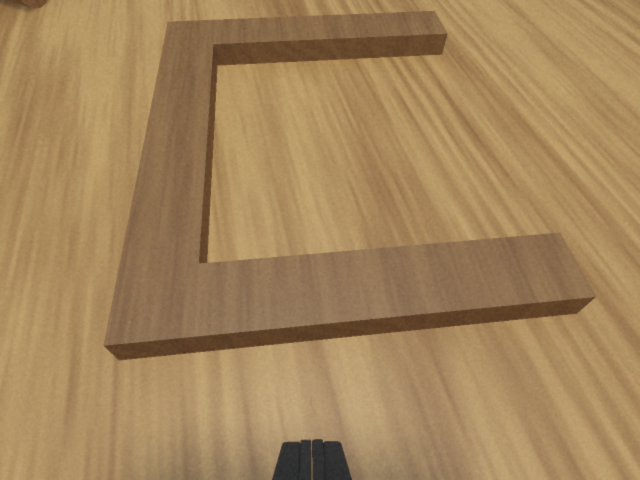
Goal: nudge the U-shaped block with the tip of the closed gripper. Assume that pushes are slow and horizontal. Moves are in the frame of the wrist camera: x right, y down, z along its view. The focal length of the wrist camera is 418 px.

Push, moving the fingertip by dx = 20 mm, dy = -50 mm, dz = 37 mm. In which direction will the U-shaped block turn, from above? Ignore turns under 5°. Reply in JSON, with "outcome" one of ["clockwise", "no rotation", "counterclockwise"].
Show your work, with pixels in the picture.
The push goes from (311, 452) to (379, 233).
In the picture, it goes mostly up.
The center of mass is at (280, 135).
The push's line passes right of the center of mass.
Pushing up, right of the center of mass, turns it counterclockwise.
Answer: {"outcome": "counterclockwise"}
